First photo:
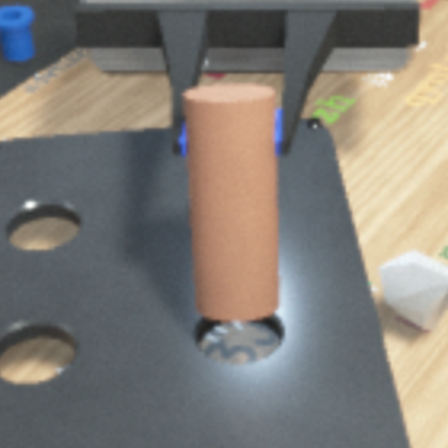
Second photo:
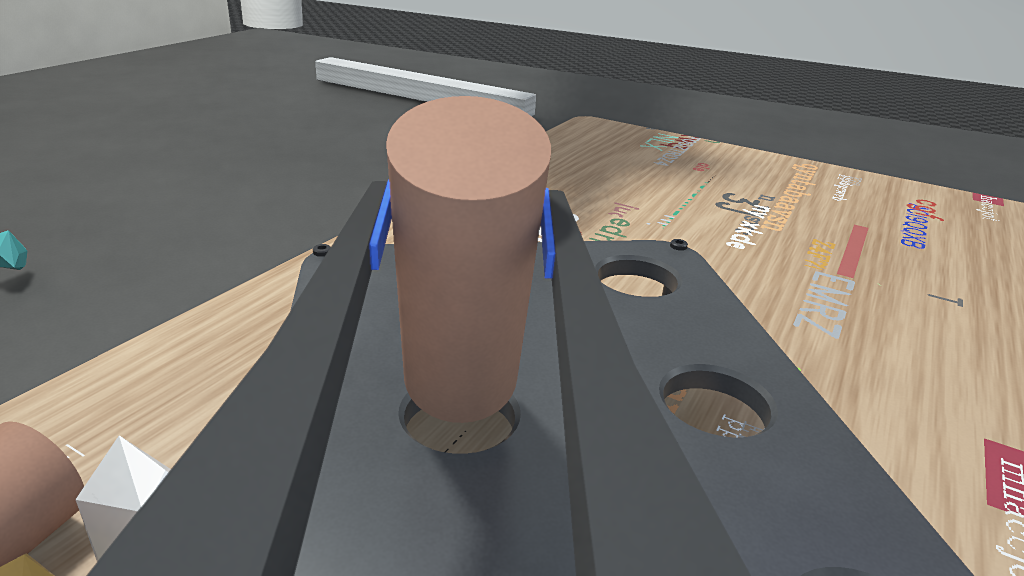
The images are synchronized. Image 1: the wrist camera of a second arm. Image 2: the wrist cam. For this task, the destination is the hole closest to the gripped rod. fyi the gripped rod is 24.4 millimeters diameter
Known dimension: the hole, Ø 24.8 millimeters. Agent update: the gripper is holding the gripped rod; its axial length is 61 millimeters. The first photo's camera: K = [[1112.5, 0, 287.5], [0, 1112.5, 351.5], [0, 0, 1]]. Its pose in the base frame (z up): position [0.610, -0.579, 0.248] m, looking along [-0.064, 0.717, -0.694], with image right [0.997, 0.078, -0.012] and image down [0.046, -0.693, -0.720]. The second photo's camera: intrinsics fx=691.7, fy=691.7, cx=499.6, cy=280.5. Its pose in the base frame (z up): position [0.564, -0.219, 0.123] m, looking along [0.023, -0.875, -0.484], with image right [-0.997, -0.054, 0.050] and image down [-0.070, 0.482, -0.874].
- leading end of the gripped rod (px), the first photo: (237,305)
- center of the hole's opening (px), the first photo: (239,332)
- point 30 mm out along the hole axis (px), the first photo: (234,253)
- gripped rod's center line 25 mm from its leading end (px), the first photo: (234,222)
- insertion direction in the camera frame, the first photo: [0.01, 0.72, 0.69]
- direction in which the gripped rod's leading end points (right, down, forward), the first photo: [0.02, 0.91, 0.40]
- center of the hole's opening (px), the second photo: (459,410)
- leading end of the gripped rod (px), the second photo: (460,372)
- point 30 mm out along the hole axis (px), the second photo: (463,294)
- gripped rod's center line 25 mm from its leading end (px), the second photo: (463,298)
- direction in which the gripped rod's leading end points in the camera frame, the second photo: [-0.06, 0.65, 0.75]
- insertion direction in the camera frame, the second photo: [-0.05, 0.87, 0.48]
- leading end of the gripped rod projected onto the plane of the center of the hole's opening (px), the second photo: (459,410)
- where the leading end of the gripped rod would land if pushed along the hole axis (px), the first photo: (239,332)

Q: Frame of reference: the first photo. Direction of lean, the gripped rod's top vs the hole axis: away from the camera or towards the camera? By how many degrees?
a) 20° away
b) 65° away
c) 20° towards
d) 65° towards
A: a

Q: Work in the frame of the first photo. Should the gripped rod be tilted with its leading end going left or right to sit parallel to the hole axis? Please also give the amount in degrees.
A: 1° right
